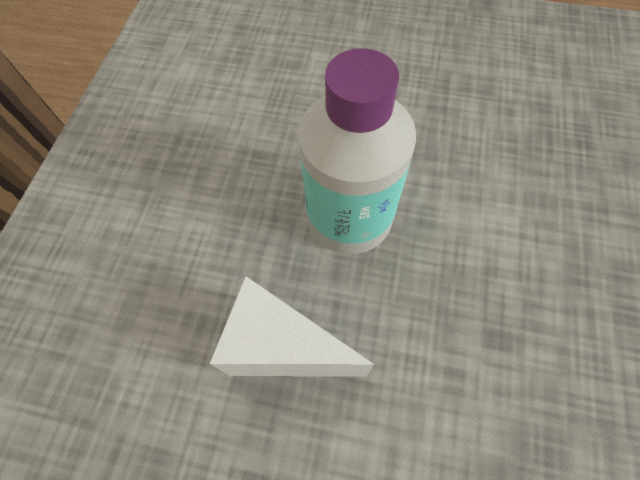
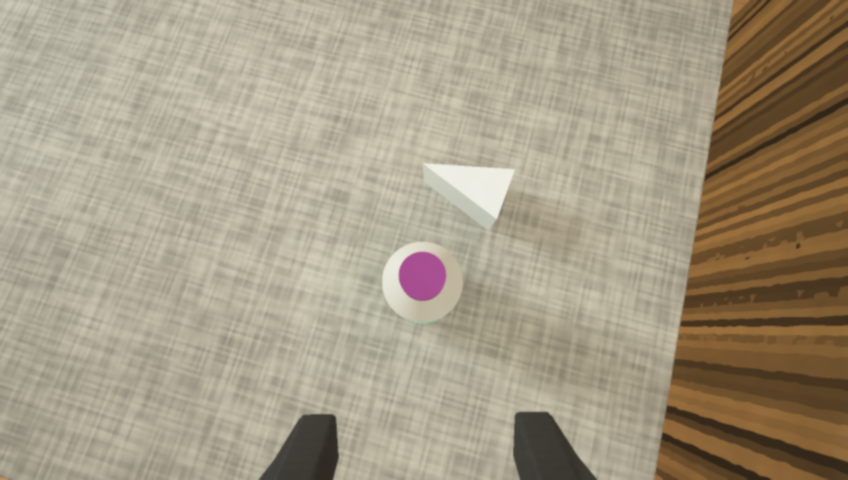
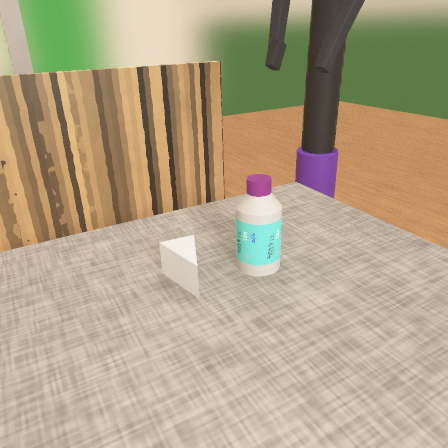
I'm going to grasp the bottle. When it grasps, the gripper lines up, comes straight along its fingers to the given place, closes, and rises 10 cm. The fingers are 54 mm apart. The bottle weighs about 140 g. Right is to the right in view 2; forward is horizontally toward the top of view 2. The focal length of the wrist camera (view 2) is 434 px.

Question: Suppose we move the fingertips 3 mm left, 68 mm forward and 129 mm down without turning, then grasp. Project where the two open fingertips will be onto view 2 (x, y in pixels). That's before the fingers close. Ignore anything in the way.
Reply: (377, 270) and (463, 269)

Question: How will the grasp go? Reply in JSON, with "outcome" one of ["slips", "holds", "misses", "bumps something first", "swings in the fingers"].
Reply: {"outcome": "holds"}

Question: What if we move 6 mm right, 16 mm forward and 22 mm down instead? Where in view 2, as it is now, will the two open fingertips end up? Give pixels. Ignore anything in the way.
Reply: (368, 374) and (516, 372)

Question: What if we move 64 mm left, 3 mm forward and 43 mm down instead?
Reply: (202, 402) and (335, 400)

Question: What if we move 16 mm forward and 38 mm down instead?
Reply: (357, 369) and (492, 368)
